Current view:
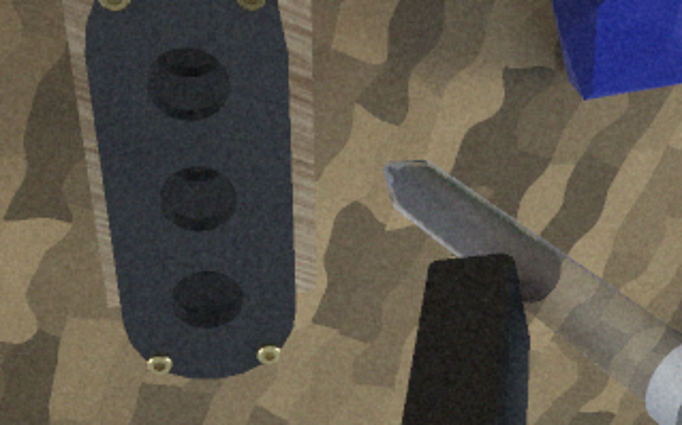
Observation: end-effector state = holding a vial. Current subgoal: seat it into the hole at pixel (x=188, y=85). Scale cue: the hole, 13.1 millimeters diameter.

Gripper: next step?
Tilt the vial's tail end 21° left, pivoting on its tip. Shift the vial 29.4 mm left and 12.7 mm toward the camera. Then slide it straight in.
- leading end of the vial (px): (389, 168)
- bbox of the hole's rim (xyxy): [146, 47, 229, 121]
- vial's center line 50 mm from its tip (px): (579, 306)
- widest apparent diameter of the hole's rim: 84 px
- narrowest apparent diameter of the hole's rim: 73 px
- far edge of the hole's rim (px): (196, 120)
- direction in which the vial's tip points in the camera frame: [-0.59, -0.41, 0.70]
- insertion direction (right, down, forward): [-0.26, -0.53, 0.80]
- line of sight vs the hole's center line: 24°
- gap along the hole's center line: 15.2 mm
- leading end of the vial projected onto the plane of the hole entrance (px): (376, 127)
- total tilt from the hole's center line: 21°
